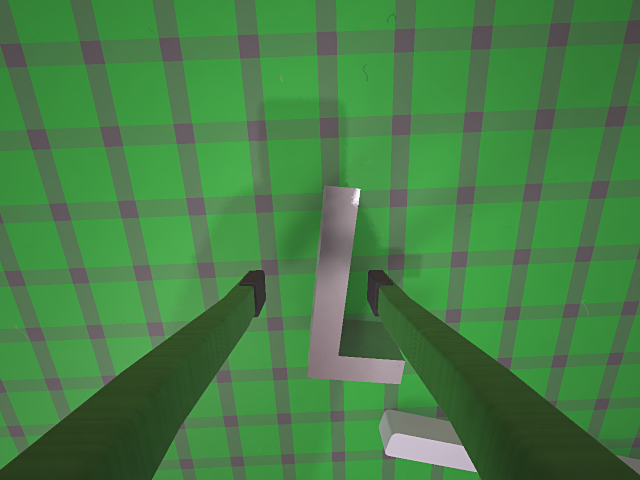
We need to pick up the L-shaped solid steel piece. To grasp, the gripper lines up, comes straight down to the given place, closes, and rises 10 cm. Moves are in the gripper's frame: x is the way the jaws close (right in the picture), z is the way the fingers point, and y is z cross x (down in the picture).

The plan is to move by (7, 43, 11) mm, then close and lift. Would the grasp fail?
Yes

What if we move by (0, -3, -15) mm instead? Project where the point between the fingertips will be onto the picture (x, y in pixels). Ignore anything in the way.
(316, 291)
